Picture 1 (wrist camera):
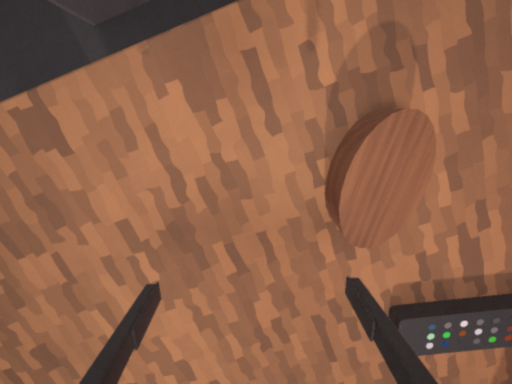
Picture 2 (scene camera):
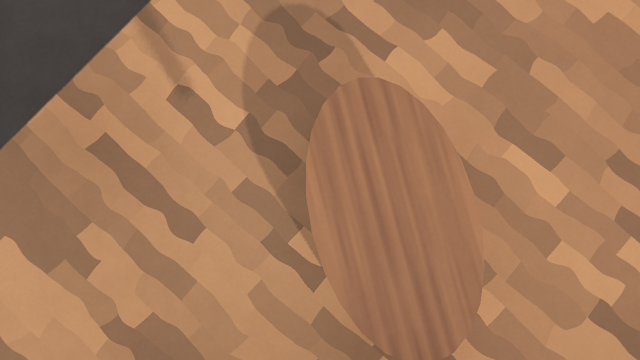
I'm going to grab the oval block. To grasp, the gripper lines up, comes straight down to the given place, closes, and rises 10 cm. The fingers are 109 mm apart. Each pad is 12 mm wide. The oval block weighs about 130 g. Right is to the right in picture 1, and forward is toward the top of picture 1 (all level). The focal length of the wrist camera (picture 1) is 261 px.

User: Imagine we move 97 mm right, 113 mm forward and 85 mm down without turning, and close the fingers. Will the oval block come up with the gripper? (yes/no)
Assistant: no

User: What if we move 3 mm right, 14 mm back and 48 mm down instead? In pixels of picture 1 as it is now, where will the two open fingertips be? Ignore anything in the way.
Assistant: [185, 265] and [325, 261]

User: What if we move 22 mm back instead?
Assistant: [165, 321] and [342, 315]
